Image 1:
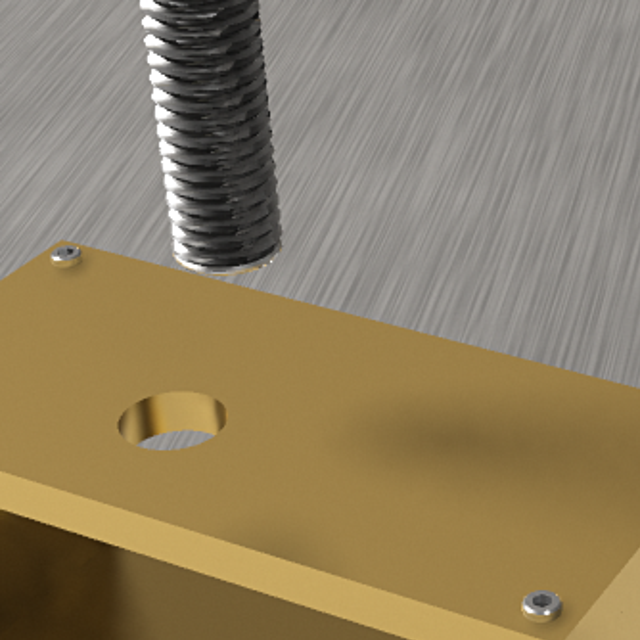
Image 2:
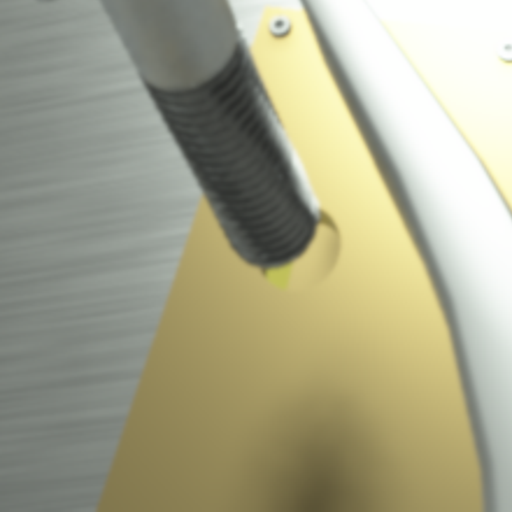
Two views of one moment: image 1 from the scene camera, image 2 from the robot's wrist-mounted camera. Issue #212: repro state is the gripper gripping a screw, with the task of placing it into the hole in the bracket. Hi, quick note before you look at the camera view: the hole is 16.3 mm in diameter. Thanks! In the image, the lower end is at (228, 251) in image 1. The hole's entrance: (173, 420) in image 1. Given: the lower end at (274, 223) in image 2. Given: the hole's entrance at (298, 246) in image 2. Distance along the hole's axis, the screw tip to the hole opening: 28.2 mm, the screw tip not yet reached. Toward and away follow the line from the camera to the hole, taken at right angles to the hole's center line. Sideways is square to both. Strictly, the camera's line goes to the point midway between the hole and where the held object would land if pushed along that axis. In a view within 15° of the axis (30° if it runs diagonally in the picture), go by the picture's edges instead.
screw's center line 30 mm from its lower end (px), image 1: (205, 54)
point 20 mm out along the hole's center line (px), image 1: (157, 303)
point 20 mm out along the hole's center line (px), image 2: (271, 189)
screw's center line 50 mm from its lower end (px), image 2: (185, 39)
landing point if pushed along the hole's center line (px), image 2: (313, 304)
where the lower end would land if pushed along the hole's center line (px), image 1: (247, 417)
